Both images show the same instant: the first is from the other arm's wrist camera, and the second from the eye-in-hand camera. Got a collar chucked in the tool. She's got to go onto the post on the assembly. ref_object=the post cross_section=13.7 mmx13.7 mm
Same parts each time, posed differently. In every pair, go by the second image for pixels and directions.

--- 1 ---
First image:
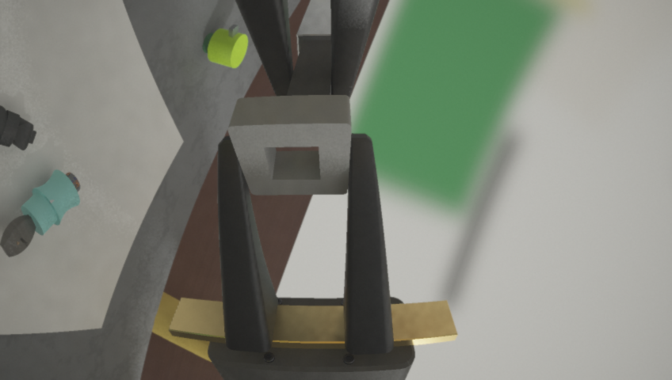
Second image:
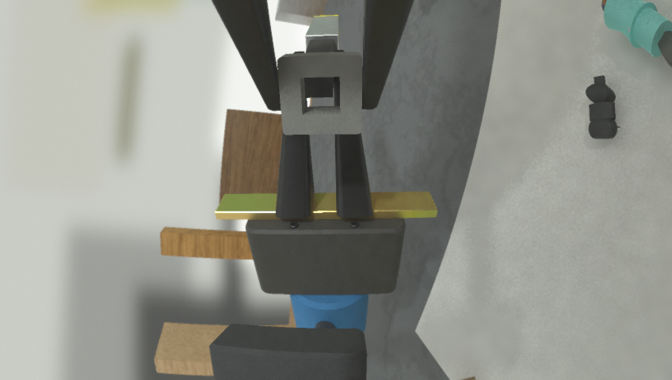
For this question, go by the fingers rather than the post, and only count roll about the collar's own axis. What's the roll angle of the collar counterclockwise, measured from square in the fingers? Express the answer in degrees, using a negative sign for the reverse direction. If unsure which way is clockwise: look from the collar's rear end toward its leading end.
0
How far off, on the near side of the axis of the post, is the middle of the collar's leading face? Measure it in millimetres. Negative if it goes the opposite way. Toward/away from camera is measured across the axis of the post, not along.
1
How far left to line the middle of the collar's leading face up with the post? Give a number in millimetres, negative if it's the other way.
3
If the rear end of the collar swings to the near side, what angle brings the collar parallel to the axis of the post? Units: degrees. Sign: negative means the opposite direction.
-8

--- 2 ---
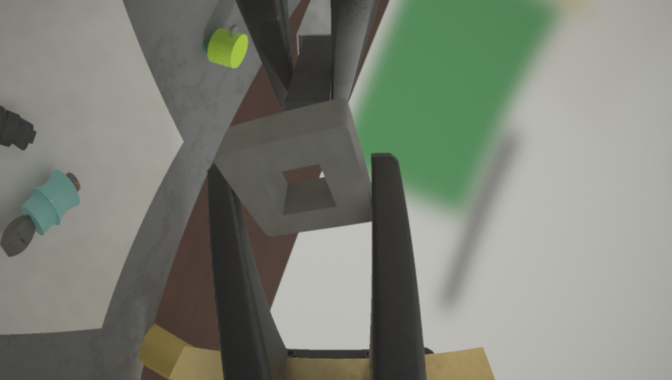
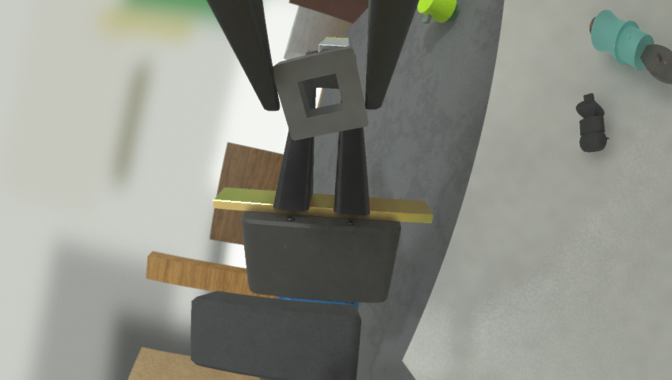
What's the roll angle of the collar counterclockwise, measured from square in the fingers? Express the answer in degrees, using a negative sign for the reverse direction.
11
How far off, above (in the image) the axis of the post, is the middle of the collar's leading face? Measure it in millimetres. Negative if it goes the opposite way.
-2
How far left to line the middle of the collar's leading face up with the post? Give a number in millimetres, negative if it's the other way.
-1
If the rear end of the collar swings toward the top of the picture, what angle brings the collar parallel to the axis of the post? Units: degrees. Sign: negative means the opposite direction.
0

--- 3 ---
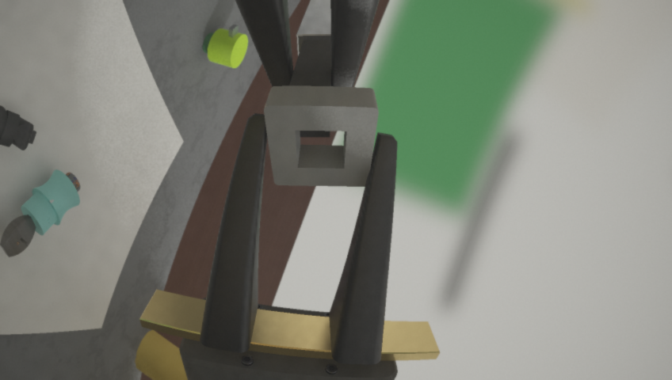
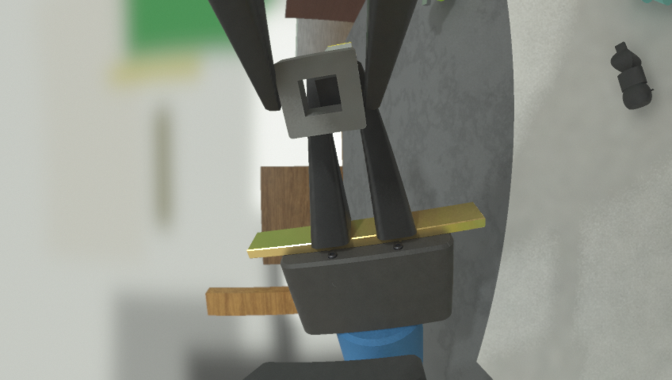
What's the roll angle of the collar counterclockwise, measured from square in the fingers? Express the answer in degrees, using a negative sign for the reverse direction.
9
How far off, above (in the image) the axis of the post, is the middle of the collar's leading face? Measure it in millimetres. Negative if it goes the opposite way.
2
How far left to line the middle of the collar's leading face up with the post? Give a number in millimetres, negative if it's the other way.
-5
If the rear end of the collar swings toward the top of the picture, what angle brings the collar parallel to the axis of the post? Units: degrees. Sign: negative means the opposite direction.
0
